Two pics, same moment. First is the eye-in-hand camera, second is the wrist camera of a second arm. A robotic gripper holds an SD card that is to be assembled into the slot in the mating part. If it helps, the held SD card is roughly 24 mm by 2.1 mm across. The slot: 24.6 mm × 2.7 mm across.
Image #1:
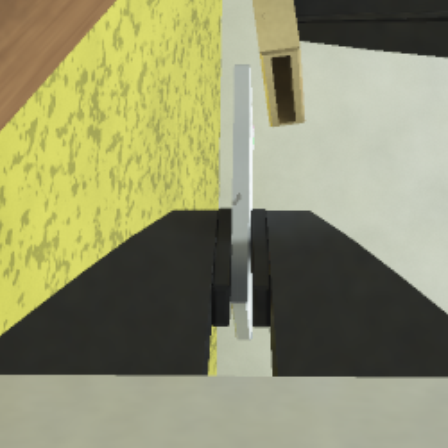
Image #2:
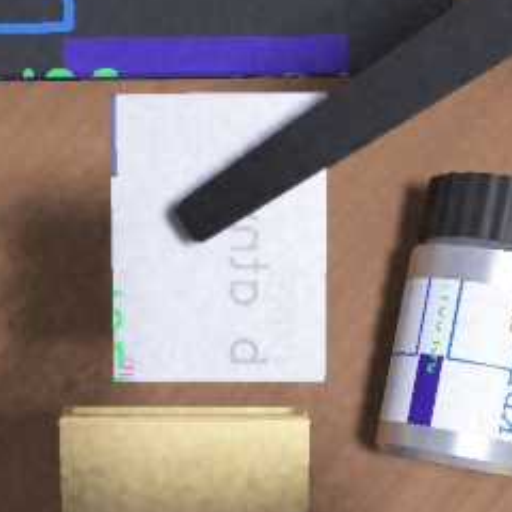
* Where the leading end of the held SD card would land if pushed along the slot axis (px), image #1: (242,86)
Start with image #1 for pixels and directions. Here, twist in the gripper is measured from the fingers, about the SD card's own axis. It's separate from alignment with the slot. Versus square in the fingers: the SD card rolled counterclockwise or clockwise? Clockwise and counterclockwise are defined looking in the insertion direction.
Counterclockwise
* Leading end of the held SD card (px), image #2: (219,381)
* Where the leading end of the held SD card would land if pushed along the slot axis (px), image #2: (219,397)
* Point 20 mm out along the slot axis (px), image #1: (302,222)
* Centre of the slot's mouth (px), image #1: (284,91)
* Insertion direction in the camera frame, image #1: [-0.12, -0.92, 0.37]
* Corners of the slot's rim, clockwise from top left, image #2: (74,407), (294,407), (295,413), (73,414)
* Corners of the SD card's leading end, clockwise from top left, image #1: (234,63), (250,63), (253,128), (239,128)
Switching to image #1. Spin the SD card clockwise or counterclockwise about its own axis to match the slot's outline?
Counterclockwise
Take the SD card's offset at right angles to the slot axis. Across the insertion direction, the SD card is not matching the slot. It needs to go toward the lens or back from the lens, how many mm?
Back from the lens, 4 mm.
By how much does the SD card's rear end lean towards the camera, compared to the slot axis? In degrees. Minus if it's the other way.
0
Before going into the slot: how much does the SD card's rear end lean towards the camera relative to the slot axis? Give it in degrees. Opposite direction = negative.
0
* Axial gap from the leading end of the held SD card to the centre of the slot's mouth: 2 mm
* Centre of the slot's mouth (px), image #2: (184,410)
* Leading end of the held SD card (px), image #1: (244,98)
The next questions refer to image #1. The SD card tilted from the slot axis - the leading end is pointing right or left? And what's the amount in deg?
Right, 7°
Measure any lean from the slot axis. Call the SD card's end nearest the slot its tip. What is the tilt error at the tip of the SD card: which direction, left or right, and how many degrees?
Right, 7°
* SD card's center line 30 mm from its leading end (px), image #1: (241,308)
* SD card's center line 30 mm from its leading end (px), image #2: (218,112)
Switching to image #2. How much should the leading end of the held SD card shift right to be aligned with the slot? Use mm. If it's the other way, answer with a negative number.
-4
